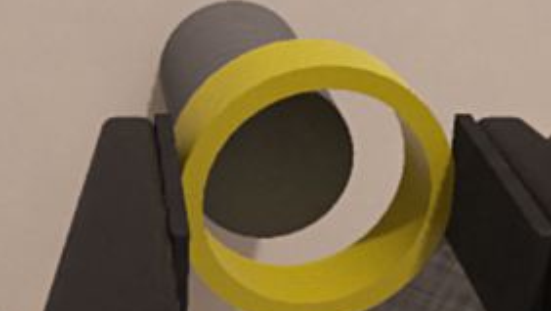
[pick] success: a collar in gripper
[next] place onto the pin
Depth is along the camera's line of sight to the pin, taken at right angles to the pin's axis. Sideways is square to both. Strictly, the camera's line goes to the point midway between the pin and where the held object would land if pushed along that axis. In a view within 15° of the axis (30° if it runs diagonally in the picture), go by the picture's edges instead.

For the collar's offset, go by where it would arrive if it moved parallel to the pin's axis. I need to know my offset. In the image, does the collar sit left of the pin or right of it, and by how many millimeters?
Right of it, 3 mm
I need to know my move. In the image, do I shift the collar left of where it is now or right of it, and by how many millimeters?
Left of it, 3 mm
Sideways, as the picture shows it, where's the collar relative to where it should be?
Too far right
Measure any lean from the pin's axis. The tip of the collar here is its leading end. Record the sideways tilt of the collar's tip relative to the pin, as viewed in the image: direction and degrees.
Left, 4°
